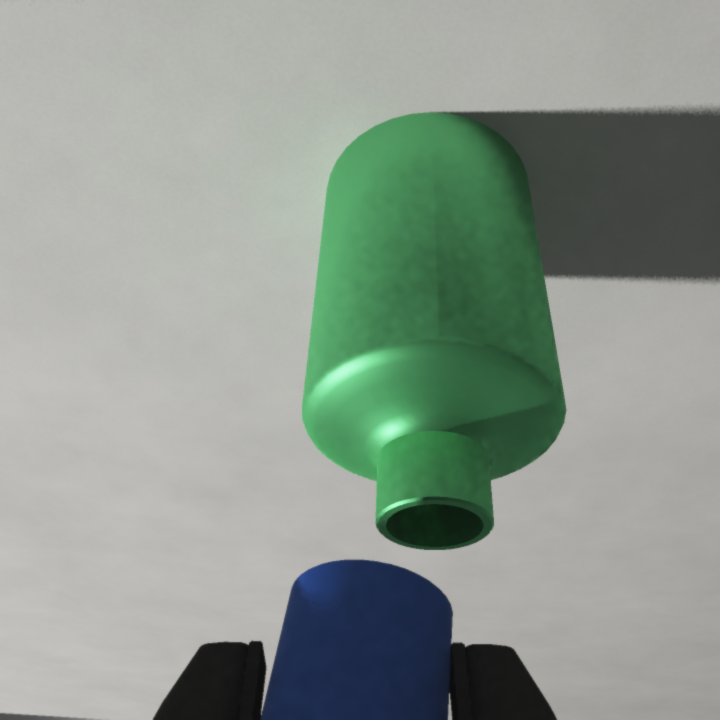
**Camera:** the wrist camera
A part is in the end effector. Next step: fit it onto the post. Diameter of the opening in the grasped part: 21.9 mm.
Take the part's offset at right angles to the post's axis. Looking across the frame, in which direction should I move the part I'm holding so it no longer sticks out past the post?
To the right.
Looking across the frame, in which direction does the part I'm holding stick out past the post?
To the left.
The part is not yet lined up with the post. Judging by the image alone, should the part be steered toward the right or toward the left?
Toward the right
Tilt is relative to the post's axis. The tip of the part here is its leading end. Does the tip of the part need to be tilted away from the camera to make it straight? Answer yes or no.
no
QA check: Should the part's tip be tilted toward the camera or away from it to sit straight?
The tip should be tilted 11° toward the camera.
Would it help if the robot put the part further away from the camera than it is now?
Yes
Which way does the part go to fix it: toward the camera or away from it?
Away from the camera, 8 mm.
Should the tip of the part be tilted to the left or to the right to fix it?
The tip should be tilted to the left.
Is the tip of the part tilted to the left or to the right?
The tip is tilted to the right.
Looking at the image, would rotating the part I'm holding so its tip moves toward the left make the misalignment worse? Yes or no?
No
